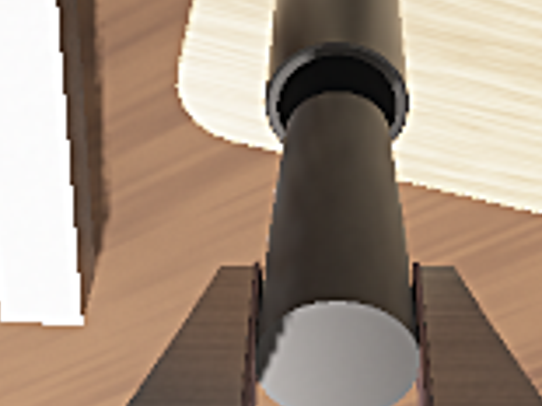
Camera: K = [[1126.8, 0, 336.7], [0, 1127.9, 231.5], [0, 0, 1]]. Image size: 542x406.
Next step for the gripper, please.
It's lined up and straight, so guide it straight in.
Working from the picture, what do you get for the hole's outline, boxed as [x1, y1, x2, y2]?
[277, 55, 396, 157]
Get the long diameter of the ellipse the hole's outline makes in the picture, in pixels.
120 px
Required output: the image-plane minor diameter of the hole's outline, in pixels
103 px
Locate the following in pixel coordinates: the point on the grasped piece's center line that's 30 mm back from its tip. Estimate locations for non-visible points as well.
x=337, y=318
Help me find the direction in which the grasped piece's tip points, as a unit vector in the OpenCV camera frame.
[0.00, -0.61, 0.79]
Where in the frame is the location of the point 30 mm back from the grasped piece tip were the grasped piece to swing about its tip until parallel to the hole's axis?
x=337, y=318
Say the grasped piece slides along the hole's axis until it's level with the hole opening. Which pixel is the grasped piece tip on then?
x=337, y=108
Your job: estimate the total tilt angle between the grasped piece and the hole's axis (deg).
0.1 degrees
